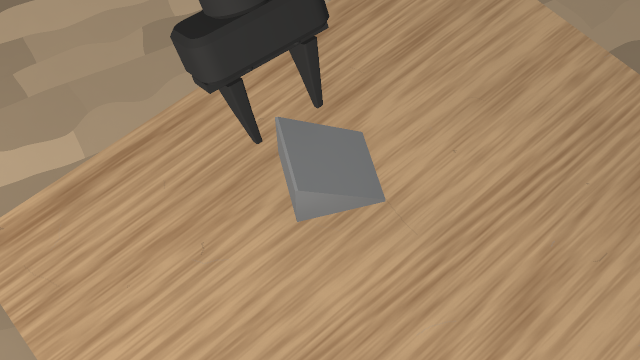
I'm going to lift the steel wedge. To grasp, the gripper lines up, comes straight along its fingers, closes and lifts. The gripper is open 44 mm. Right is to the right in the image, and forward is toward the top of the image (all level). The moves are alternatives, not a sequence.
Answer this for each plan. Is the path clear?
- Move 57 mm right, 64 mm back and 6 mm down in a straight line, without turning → No
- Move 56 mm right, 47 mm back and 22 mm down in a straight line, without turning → No
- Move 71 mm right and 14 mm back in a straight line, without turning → No
